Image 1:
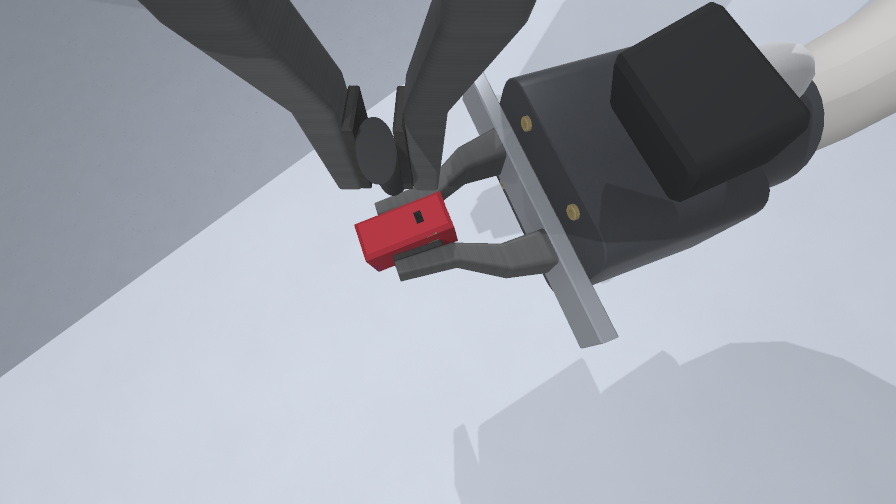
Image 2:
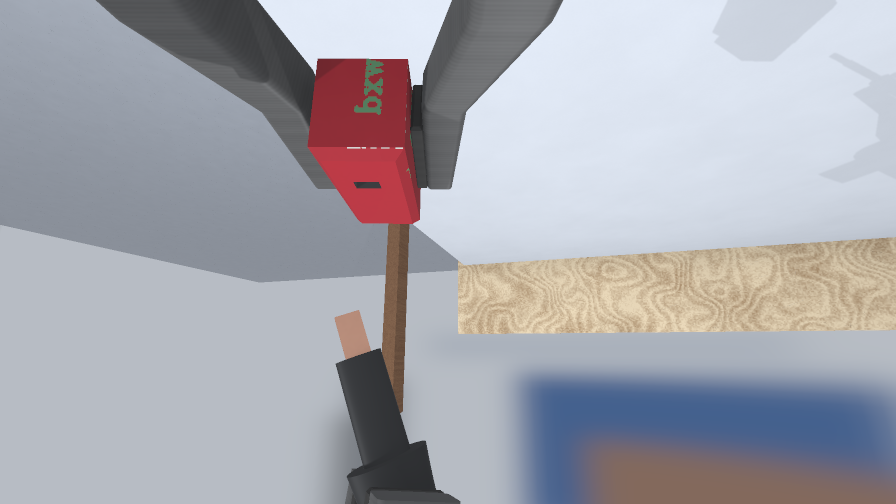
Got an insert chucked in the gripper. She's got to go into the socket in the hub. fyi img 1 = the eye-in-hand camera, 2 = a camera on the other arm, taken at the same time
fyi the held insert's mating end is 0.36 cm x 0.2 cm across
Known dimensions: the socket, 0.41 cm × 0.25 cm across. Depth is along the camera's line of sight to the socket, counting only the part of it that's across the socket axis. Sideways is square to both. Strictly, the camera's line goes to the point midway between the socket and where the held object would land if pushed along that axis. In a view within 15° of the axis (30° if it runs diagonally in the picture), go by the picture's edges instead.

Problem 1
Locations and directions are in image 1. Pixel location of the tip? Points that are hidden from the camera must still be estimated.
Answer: (401, 182)
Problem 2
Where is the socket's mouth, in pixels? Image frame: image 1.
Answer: (418, 217)
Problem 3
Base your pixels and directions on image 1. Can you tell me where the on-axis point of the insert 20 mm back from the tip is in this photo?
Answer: (391, 170)
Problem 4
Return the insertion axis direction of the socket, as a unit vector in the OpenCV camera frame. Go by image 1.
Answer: [0.10, 0.28, 0.95]
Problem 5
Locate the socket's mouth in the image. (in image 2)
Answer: (367, 185)
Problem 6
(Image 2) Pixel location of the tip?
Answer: (346, 314)
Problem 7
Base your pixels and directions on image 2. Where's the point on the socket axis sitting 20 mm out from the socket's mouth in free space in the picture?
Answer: (359, 310)
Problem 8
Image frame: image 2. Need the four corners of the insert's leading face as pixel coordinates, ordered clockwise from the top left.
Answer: (334, 317), (359, 309), (358, 312), (334, 319)
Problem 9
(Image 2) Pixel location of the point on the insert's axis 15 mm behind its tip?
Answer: (376, 418)
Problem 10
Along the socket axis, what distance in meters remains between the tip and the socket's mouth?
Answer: 0.021 m
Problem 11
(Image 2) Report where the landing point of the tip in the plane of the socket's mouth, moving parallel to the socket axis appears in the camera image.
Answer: (356, 185)
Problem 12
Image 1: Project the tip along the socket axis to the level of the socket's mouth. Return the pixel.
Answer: (416, 212)
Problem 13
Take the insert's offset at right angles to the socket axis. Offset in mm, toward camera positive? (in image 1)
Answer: -2 mm
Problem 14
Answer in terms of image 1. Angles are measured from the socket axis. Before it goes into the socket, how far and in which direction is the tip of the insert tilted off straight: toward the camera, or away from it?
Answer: 20° away from the camera
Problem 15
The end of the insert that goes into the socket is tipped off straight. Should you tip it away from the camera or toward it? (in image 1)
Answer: toward
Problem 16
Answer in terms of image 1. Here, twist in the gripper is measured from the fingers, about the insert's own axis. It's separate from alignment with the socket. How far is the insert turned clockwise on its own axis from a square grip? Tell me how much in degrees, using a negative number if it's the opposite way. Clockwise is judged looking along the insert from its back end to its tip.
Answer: -7
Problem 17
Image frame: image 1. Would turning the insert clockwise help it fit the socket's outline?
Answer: No.
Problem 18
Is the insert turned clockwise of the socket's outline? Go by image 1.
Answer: Yes.
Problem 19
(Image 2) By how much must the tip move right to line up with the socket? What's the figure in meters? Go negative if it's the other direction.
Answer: +0.002
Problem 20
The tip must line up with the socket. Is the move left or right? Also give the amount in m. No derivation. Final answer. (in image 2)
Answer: 0.002 m right
